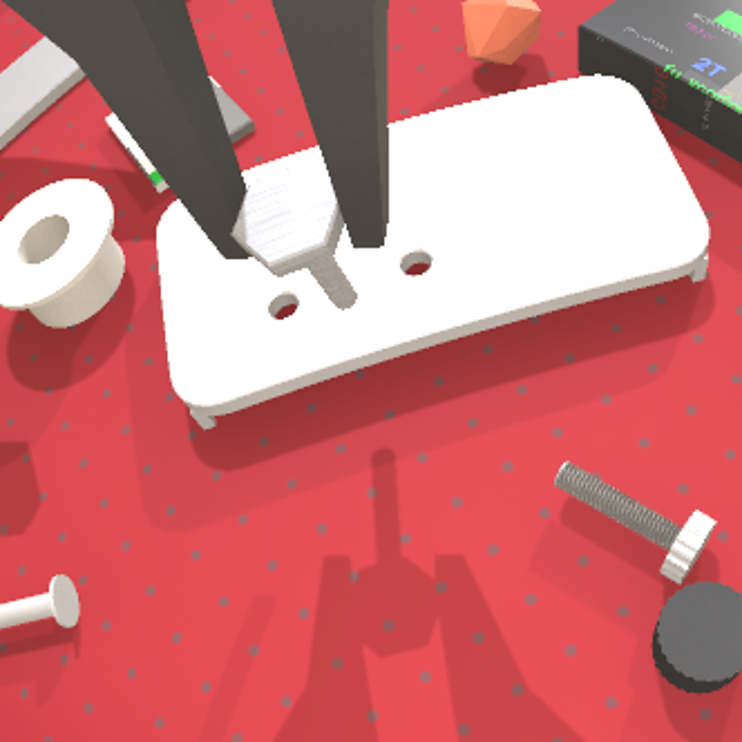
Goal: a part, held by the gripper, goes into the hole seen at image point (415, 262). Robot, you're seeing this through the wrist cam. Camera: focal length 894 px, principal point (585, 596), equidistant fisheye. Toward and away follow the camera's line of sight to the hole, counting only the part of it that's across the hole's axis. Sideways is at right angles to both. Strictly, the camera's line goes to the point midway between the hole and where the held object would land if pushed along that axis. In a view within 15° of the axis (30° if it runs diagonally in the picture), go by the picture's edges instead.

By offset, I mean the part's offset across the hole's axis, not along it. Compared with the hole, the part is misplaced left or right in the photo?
Left
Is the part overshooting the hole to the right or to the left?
left
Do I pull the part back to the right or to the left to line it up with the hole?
right
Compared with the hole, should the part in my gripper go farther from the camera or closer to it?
It should go farther from the camera.
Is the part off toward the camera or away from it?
toward
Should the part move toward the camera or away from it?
away
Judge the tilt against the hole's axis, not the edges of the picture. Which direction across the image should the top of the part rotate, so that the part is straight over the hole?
Right
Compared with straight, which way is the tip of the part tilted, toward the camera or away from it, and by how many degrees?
Away from the camera, 11°
